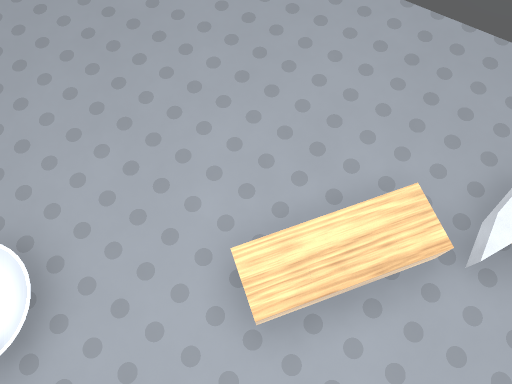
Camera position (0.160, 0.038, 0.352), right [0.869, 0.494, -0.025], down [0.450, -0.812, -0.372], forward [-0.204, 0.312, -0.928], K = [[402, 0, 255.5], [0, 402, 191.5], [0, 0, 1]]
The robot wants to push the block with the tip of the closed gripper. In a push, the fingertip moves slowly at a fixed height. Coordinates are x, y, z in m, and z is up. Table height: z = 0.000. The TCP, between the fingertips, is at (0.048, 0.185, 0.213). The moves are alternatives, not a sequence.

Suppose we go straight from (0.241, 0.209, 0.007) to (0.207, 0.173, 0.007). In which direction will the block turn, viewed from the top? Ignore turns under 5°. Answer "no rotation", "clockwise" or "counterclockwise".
no rotation

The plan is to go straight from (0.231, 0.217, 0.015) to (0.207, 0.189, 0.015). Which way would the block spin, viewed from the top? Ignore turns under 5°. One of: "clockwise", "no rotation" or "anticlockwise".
no rotation

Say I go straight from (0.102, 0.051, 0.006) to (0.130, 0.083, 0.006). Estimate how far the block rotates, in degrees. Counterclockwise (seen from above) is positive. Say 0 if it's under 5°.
0

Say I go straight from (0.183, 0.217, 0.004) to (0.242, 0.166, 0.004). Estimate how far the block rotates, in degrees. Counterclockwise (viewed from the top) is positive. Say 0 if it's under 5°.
-37

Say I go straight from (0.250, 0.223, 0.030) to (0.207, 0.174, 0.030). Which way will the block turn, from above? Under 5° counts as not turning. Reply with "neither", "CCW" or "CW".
neither

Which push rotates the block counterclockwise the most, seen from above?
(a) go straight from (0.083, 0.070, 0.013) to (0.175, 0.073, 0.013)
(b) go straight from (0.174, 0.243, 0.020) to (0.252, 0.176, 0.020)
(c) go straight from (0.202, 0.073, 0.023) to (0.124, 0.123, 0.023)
(a)
